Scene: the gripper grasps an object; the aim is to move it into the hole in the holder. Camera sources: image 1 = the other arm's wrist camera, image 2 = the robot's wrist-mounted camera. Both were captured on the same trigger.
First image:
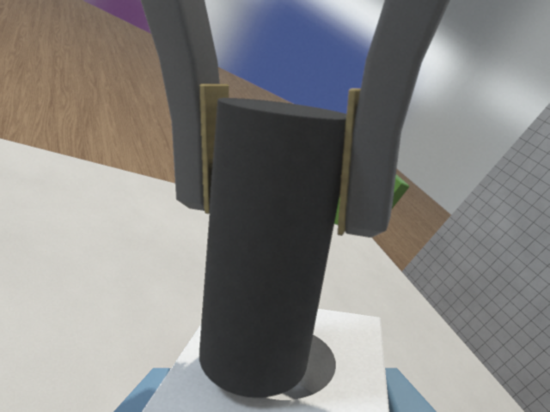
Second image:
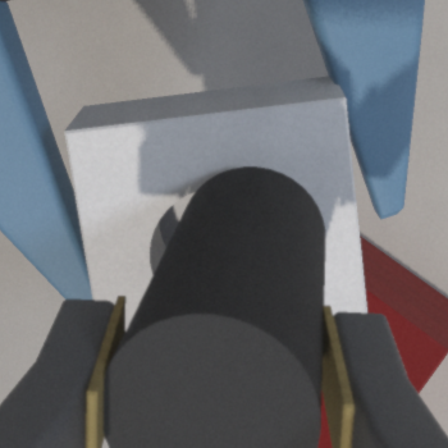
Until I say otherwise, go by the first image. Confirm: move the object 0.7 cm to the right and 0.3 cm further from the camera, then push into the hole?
Not yet. Swing the object's rear end 6° to the left, pivoting on its tip. Then make that move, and slide it straight in.
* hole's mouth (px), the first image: (282, 358)
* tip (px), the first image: (253, 354)
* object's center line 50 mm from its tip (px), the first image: (282, 138)
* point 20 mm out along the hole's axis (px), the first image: (285, 284)
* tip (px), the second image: (252, 236)
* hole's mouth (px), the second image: (221, 256)
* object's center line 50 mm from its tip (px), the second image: (214, 390)
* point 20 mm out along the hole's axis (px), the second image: (218, 306)
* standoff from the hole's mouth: 0.4 cm
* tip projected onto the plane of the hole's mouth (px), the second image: (252, 228)
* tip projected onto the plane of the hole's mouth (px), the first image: (253, 366)
